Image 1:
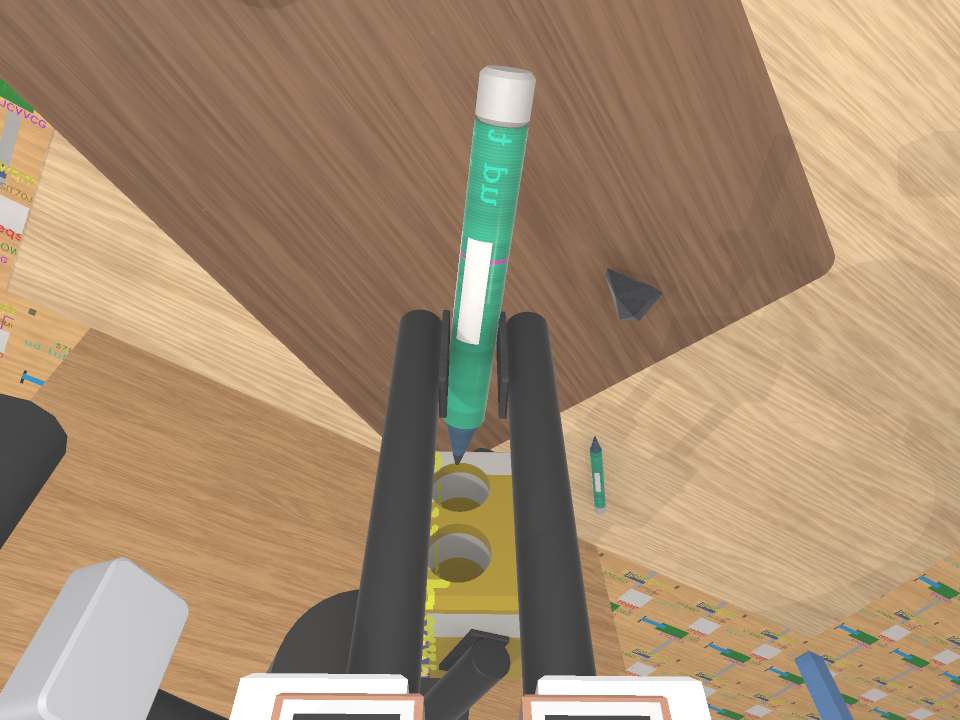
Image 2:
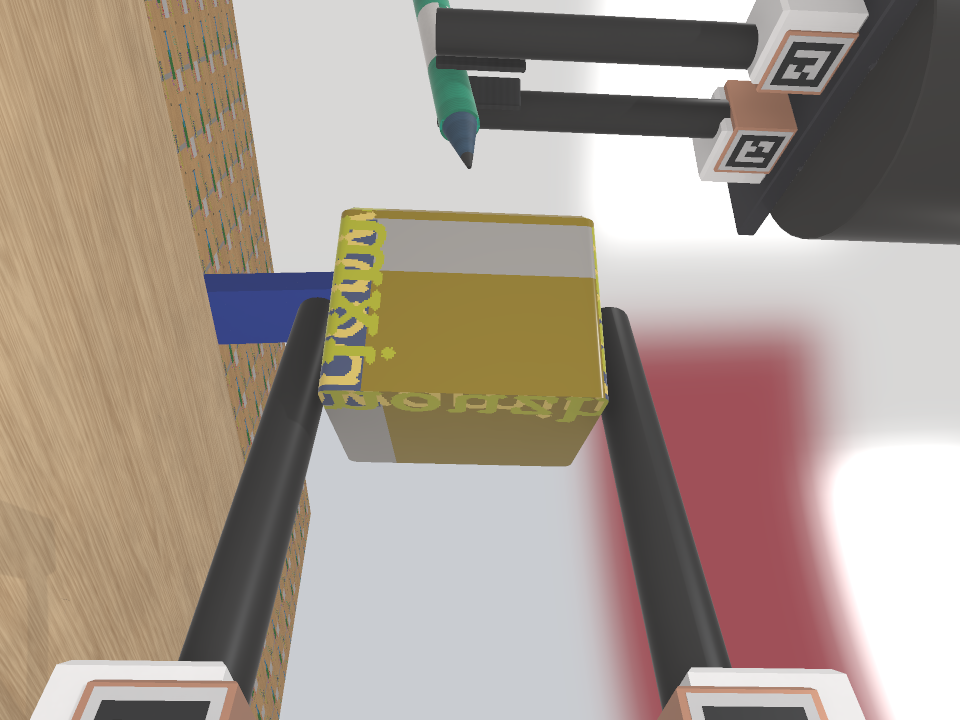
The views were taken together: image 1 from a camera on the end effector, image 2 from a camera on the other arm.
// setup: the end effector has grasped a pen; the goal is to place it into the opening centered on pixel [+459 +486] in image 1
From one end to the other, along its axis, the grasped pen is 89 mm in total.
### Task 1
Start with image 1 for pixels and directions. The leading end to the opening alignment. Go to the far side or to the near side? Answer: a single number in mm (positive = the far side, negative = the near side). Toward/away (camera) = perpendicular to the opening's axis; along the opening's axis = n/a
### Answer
10

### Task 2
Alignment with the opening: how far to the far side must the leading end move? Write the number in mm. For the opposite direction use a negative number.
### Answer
10

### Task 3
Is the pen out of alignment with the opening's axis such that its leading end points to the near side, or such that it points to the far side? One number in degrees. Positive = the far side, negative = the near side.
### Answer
-10

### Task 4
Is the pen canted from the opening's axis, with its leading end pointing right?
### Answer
No

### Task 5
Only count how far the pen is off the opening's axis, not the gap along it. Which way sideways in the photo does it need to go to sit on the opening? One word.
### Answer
right

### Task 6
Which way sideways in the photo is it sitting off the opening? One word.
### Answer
left
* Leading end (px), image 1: (457, 463)
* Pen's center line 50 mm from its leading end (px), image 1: (481, 276)
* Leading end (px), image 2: (469, 167)
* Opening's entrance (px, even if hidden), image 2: (420, 245)
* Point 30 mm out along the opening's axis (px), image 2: (426, 142)
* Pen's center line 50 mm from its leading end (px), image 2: (439, 39)
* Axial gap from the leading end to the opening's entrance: 22 mm
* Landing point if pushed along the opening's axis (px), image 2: (467, 245)
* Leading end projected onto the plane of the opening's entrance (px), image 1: (456, 517)

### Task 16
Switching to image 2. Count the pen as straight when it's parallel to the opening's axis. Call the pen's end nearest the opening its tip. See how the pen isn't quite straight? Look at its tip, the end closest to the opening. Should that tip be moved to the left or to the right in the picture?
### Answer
Left

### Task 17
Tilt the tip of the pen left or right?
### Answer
Left
